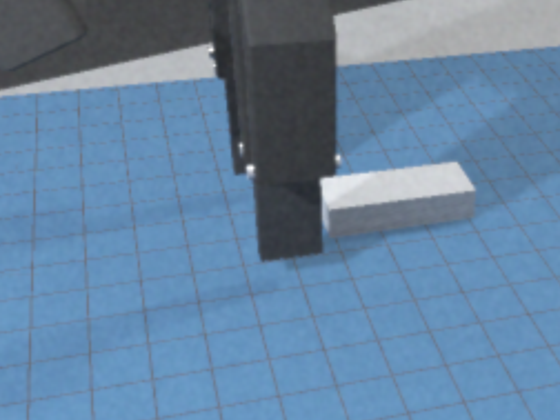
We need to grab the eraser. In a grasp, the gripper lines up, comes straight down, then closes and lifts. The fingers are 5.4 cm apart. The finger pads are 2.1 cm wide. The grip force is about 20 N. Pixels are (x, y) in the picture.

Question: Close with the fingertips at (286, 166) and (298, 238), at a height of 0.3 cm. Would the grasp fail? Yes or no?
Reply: Yes
